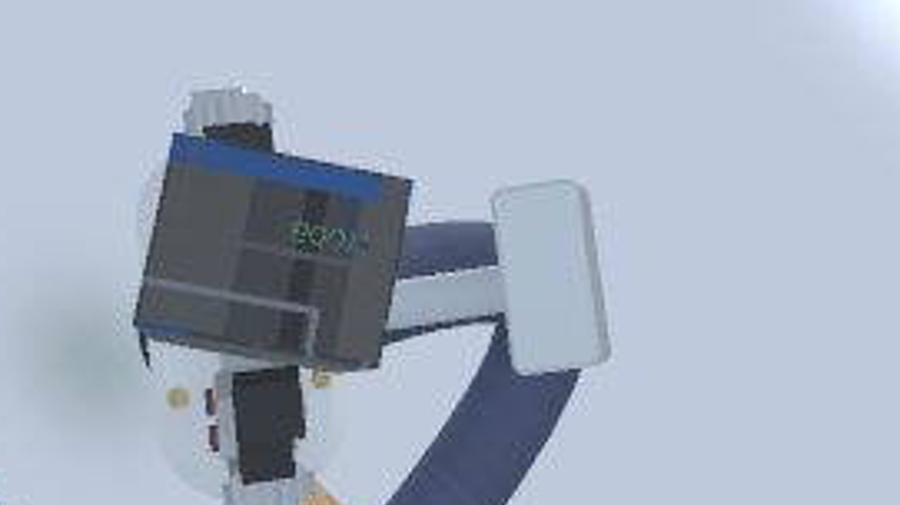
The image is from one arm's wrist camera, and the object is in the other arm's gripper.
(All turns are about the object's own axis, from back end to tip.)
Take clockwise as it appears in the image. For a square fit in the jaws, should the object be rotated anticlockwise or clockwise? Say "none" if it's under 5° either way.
anticlockwise

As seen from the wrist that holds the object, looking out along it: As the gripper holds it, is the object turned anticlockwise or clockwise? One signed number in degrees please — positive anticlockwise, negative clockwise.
18

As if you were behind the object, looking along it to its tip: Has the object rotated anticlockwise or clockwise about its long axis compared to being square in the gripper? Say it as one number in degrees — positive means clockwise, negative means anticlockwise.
-18
